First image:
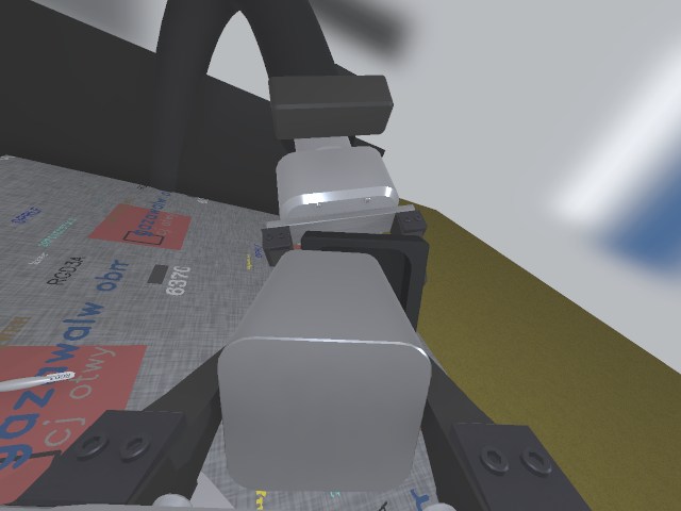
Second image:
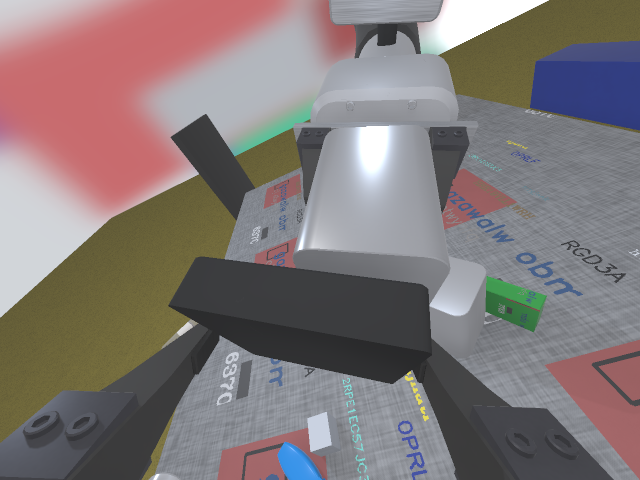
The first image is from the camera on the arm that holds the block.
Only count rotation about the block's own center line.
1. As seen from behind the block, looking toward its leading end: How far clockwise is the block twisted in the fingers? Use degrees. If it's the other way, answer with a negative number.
+1
